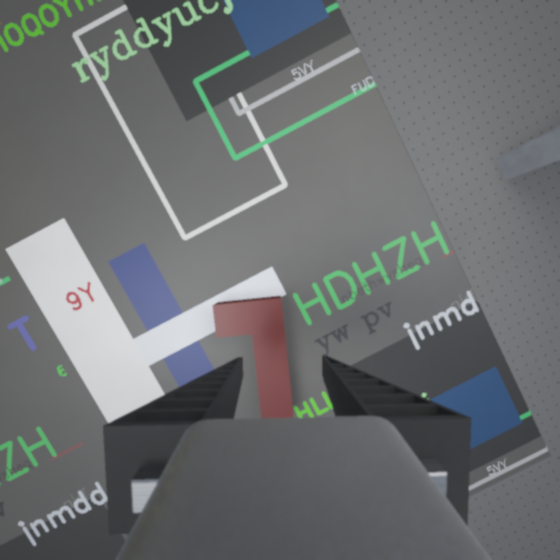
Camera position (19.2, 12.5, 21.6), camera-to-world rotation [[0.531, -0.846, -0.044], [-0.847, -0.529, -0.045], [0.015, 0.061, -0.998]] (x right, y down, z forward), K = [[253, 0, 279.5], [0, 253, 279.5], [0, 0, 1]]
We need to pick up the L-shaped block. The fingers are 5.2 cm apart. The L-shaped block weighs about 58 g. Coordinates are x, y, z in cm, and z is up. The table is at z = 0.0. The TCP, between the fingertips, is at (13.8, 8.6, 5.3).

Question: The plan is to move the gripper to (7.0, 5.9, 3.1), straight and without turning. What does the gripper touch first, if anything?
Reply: Nothing

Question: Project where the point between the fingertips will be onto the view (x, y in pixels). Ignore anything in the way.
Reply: (264, 446)

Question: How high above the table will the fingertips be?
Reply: 3.1 cm
